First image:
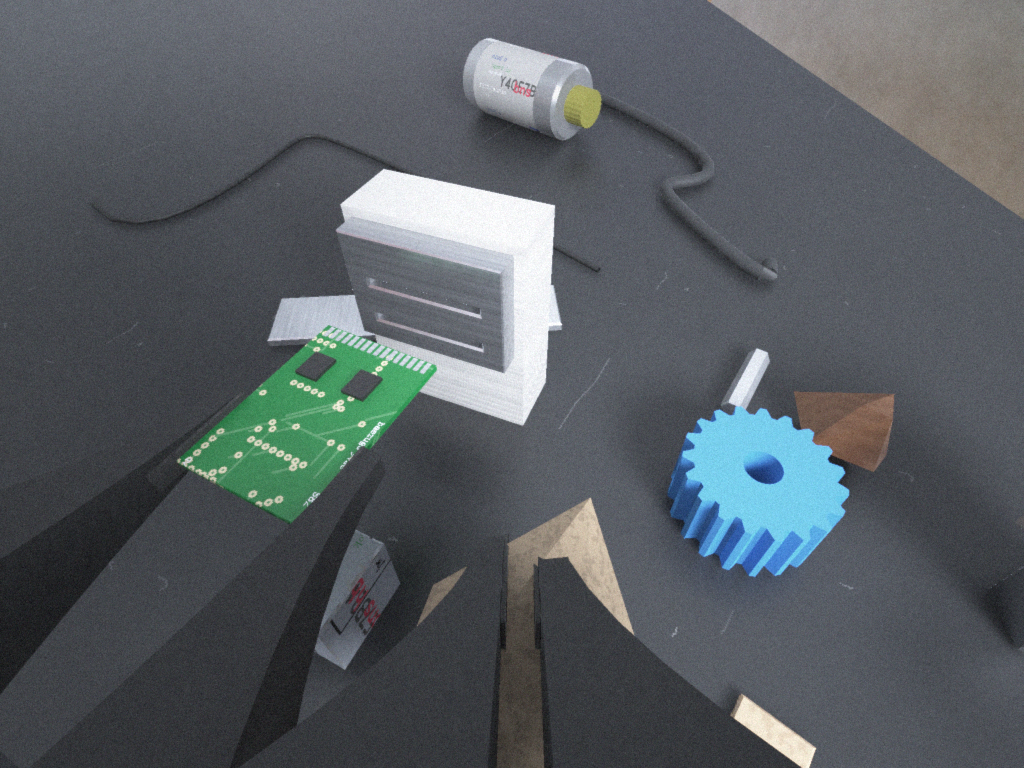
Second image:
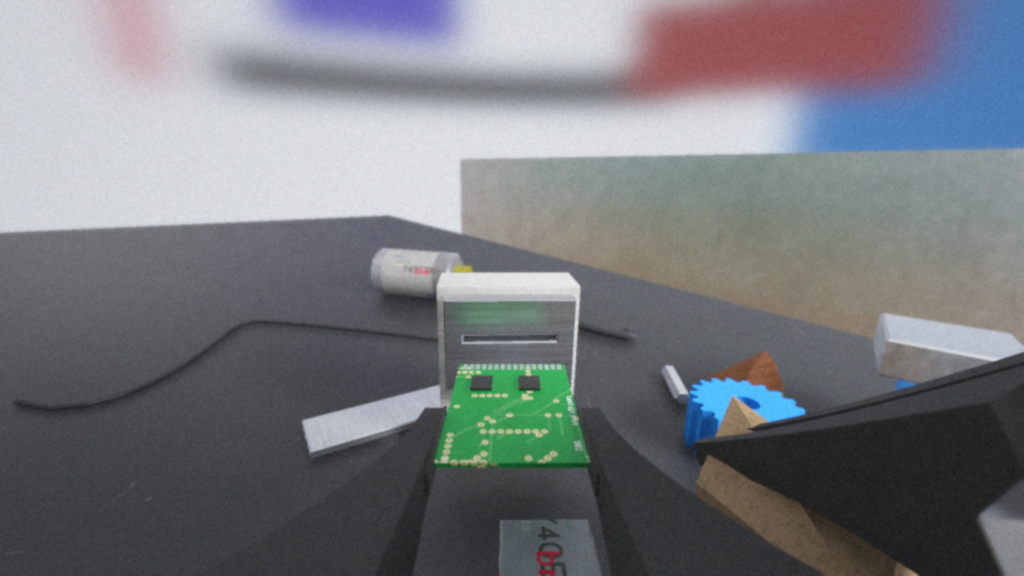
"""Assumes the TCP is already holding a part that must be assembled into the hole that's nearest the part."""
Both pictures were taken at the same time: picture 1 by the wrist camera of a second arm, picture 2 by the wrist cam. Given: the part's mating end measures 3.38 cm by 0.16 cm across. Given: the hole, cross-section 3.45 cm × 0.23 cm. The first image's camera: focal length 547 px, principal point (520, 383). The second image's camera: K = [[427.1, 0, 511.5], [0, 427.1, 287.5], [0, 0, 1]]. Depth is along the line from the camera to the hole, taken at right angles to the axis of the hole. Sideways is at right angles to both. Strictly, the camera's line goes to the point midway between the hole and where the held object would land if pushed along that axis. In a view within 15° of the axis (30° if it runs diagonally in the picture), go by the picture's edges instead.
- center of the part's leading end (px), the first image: (381, 346)
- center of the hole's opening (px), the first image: (422, 297)
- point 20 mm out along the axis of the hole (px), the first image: (382, 343)
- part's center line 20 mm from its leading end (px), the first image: (329, 399)
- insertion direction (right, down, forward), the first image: [0.38, -0.68, 0.62]
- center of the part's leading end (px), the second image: (511, 366)
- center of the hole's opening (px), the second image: (510, 339)
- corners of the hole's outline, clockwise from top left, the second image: (463, 336), (556, 335), (556, 341), (463, 342)
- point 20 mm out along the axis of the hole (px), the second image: (514, 362)
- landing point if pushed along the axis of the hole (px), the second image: (507, 342)
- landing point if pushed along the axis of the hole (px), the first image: (419, 300)

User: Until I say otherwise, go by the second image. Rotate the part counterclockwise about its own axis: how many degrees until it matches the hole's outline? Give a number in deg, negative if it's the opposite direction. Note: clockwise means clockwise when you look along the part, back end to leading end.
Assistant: -1

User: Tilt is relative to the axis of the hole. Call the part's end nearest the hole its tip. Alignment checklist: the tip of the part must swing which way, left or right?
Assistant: left

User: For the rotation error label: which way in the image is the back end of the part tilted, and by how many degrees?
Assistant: Left, 5°

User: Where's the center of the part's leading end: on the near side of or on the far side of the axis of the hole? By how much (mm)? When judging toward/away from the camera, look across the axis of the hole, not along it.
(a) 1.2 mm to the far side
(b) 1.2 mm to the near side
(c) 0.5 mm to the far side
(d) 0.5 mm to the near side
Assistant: a

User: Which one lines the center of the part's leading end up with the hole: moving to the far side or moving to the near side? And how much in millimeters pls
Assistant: near side, 1.2 mm

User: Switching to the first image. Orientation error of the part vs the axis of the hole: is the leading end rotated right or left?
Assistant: right
